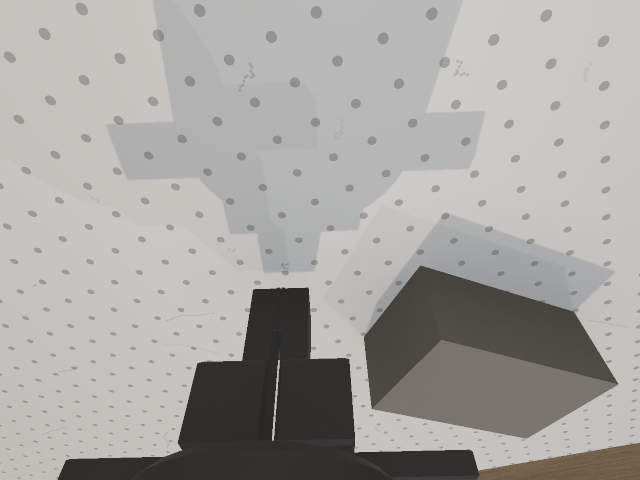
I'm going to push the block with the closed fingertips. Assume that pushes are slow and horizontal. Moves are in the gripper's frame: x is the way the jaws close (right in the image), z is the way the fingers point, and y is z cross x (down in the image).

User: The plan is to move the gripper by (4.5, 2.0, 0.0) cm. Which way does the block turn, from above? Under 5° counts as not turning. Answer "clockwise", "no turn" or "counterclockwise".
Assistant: no turn
